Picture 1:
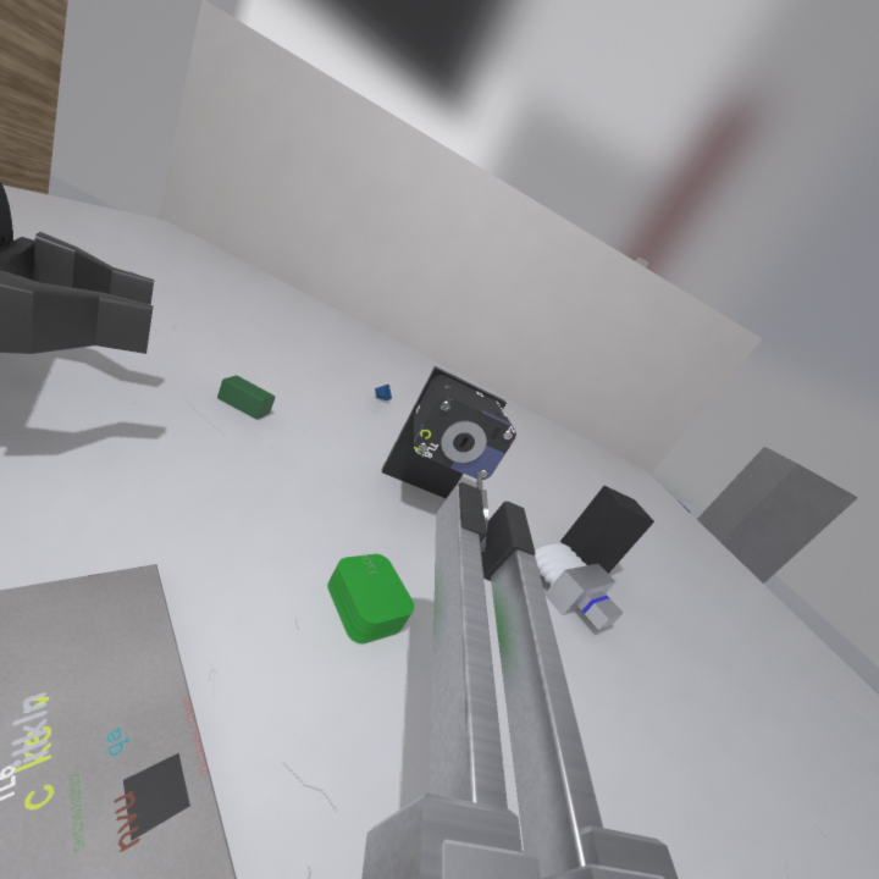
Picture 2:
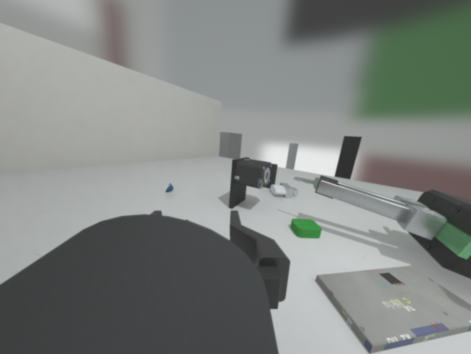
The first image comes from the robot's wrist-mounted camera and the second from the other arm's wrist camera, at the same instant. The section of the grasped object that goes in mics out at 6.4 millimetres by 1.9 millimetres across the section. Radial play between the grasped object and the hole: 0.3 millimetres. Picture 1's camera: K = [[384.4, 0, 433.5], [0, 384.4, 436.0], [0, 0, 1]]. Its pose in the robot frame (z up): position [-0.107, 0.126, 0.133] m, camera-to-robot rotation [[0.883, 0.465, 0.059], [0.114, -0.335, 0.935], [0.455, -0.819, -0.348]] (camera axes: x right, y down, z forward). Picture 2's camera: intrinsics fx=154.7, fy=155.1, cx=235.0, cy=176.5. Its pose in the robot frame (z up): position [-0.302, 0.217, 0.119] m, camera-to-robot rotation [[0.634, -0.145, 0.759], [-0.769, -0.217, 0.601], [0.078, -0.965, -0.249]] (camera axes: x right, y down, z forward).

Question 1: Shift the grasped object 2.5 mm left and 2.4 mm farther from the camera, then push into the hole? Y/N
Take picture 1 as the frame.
No. Swing the grasped object's rear end 6.3 degrees right and 6.0 degrees farther from the camera, pivoting on its tip. Twist it 25.7 degrees clockwise, as seen from its rear end. Then make that move, and guide it straight in.
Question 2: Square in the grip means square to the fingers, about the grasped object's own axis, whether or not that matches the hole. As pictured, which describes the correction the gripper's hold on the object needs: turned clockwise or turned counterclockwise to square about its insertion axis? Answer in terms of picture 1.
It needs to be turned clockwise.
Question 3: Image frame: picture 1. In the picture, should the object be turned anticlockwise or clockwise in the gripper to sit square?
clockwise
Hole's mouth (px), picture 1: (463, 442)
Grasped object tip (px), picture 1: (478, 475)
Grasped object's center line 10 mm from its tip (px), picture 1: (479, 485)
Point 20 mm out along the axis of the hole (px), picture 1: (468, 459)
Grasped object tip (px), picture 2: (293, 178)
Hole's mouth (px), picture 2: (267, 175)
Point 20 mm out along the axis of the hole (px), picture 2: (279, 177)
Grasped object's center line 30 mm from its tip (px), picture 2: (315, 183)
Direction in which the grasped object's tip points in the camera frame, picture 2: [-0.79, -0.21, 0.57]
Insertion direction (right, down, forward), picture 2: [-0.87, -0.19, 0.45]
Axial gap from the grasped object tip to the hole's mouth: 41.2 mm
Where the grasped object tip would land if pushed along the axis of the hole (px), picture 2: (267, 173)
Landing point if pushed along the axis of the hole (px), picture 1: (467, 437)
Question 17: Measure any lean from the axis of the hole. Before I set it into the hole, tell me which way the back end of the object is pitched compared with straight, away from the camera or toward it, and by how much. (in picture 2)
Toward the camera by 8.5°
